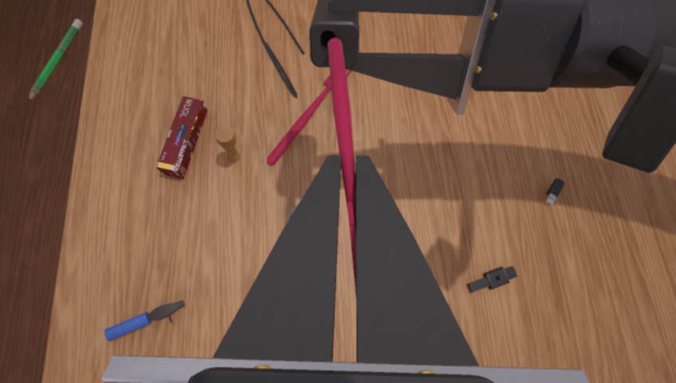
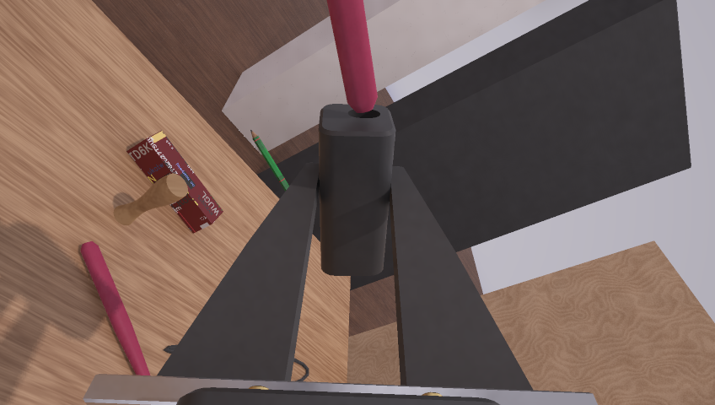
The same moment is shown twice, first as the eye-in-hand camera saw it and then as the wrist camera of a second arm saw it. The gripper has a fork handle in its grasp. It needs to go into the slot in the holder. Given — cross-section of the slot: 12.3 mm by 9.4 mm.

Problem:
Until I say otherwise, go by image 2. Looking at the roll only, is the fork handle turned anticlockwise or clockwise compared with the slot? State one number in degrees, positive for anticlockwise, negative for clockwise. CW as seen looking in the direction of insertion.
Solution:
11
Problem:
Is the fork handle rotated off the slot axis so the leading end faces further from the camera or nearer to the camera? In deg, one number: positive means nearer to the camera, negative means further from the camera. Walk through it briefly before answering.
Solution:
If it were straight, the fork handle would be seen about 70° from end-on
It's seen about 64° from end-on
Its back end leans 70 - 64 = 6° nearer to the camera, so its leading end points further from the camera
So: -6
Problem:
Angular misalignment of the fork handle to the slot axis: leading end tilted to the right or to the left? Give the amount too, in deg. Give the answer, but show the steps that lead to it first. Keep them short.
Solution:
Leading end at (364, 109)
30 mm back along its center line: (349, 23)
If it were straight, that would be at (368, 20)
The difference has a component of 18.7 px to the left
At about 3.11 px/mm, that's 18.7 / 3.11 = 6.0 mm
Its back end leans asin(6.0 / 30) = 12° that way, so its leading end points to the right
So: right, 12°
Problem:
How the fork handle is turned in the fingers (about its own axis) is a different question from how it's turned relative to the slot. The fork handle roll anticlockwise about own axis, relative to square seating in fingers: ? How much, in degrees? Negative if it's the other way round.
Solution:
10
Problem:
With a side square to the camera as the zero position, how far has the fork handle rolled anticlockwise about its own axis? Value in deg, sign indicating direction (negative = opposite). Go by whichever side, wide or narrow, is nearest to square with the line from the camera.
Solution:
9
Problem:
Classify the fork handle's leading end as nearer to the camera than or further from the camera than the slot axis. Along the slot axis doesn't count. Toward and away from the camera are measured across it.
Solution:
nearer
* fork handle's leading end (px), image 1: (334, 43)
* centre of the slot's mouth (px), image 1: (328, 40)
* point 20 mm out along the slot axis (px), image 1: (326, 52)
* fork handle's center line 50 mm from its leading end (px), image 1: (340, 96)
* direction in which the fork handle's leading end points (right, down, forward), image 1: [-0.06, -0.78, 0.62]
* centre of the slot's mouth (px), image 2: (364, 113)
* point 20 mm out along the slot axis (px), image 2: (366, 58)
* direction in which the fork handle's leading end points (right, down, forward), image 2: [0.17, 0.77, 0.61]
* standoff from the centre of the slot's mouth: 3.1 mm
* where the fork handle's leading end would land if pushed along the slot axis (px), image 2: (363, 117)
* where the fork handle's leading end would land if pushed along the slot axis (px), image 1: (335, 41)
